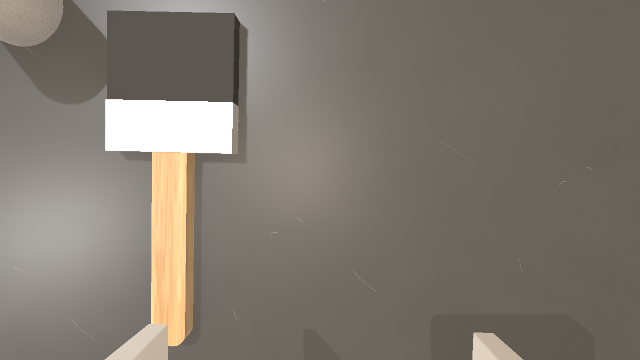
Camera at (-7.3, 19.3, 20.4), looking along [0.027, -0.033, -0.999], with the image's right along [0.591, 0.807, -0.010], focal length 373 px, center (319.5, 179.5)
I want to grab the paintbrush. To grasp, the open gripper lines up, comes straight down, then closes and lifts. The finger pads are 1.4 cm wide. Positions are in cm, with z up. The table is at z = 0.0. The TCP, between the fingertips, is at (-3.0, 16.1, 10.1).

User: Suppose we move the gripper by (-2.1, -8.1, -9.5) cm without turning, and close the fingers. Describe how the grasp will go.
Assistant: It's held firmly, and lifts cleanly.

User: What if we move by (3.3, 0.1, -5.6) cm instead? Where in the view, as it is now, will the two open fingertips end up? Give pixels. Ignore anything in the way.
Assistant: (268, 345) and (466, 350)

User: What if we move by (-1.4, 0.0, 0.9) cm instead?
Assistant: (120, 324) and (455, 333)

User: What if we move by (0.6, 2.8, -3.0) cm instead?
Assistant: (274, 277) and (513, 283)

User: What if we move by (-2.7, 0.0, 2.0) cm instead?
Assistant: (58, 297) and (437, 307)
